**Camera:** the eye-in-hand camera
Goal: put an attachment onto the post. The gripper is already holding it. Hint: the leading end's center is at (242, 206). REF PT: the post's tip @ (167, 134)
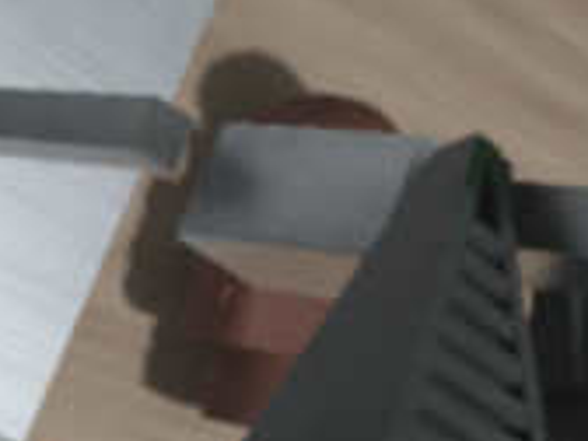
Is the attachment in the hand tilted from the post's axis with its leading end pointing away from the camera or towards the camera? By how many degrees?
0°

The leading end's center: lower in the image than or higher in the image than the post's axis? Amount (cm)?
lower, 0.55 cm

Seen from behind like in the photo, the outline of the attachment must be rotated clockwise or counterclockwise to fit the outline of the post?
counterclockwise

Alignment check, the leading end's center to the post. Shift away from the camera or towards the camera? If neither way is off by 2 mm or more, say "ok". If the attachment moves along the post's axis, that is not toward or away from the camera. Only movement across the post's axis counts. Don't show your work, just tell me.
towards

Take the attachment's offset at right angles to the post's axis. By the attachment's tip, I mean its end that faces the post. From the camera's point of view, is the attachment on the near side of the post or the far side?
The far side.

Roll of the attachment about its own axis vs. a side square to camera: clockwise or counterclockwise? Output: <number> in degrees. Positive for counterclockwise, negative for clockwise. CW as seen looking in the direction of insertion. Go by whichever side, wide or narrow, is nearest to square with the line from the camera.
-23

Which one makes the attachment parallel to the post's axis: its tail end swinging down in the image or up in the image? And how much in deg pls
0°

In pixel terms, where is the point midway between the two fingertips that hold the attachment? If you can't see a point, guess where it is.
(521, 193)

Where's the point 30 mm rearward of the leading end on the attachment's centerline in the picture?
(500, 232)

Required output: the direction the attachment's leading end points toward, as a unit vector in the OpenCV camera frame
[-0.75, -0.05, 0.66]

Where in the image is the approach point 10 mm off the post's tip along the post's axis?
(246, 140)

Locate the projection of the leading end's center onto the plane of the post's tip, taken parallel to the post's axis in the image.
(240, 206)

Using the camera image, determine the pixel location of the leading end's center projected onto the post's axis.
(169, 134)
